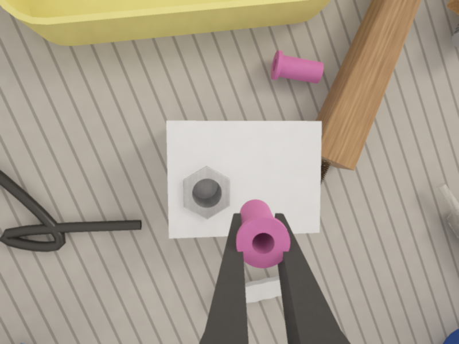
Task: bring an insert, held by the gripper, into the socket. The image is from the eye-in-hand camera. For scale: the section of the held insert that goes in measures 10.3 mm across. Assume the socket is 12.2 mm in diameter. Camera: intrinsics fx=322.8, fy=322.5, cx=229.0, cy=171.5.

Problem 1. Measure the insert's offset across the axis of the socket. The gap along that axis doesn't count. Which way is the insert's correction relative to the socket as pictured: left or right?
Left

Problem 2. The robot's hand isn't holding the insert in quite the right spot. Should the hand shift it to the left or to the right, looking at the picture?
It should shift it to the left.

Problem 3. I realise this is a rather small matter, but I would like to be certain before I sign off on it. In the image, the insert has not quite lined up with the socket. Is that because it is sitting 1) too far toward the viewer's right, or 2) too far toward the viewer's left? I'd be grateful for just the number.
1

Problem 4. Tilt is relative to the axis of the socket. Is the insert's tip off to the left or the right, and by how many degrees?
The right, 6°

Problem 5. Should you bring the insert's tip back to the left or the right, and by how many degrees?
The left, 6°

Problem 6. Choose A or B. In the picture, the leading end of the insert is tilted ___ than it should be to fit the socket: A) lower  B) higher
B

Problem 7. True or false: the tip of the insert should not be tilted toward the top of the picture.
True

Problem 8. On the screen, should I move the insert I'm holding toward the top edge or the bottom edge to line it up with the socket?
top

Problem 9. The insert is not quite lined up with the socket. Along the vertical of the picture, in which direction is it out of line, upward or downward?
Downward

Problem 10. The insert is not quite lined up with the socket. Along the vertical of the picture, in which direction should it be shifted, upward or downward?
Upward
